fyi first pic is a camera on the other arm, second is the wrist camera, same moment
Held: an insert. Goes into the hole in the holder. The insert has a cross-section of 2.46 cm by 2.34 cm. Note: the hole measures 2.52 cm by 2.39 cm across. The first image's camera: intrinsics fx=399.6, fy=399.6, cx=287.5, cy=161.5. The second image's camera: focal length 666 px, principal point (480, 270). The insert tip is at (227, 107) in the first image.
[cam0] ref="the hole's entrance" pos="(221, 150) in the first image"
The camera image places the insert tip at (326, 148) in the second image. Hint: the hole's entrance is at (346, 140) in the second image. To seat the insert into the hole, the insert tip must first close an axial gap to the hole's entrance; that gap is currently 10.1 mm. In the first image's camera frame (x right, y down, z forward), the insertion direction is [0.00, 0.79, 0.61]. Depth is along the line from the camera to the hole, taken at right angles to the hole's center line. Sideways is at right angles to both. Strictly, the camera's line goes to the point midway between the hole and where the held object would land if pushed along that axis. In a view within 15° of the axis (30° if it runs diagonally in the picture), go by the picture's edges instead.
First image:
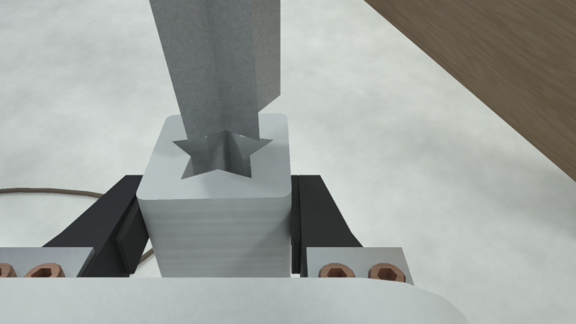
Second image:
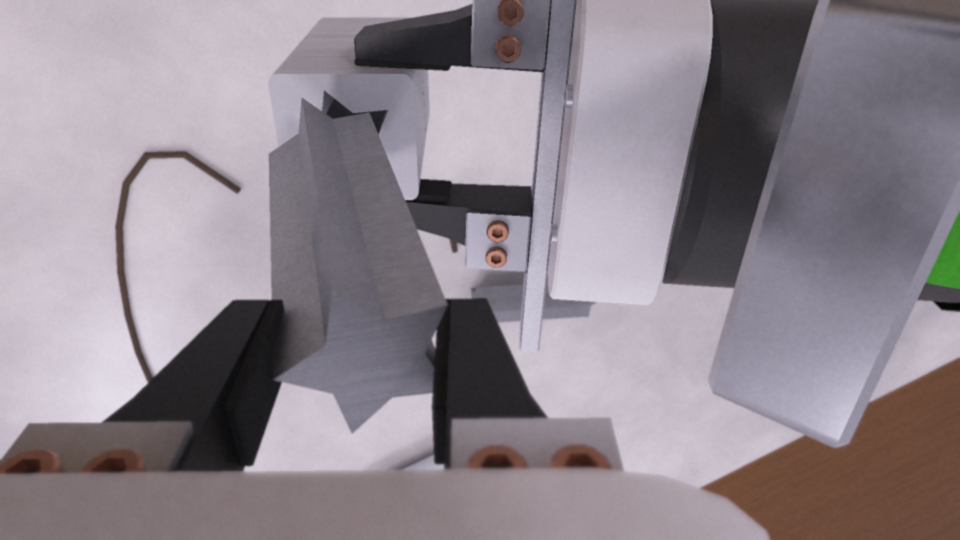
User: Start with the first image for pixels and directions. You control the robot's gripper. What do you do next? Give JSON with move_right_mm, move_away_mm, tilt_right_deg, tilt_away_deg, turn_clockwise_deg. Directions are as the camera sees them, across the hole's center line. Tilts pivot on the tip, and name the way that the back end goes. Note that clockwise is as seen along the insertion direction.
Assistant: {"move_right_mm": -2.5, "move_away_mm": -2.5, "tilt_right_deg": 2, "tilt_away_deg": 14, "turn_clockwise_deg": 0}
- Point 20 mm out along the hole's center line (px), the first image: (211, 72)
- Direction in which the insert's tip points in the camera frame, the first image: [-0.01, 0.61, 0.79]
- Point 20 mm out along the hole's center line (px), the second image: (333, 174)
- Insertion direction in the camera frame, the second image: [-0.02, -0.54, 0.84]
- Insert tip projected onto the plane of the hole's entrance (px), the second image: (334, 132)
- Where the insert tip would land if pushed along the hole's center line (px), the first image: (231, 143)

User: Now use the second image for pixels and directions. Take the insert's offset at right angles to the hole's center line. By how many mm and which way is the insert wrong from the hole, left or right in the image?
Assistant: 4 mm left

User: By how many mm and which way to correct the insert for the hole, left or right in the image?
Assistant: 4 mm right
